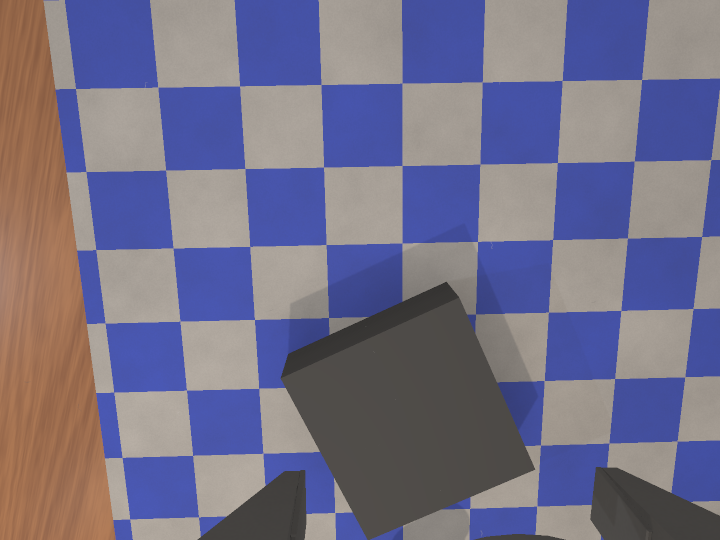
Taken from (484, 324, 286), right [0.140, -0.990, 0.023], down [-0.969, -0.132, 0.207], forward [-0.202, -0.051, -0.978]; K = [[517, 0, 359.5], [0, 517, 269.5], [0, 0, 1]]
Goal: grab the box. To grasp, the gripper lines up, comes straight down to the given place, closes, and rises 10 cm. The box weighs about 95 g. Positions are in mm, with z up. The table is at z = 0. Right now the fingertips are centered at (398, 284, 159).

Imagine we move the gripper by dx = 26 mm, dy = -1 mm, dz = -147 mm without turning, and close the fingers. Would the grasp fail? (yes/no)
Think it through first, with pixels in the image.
Open fingertips: (334, 282) and (480, 282)
Their height above the table: 12 mm
Way in: clear.
The fingers overlap it by 23 mm from their tips.
They meet a corner or a slope.
That's too steep for friction to hold.
Answer: yes
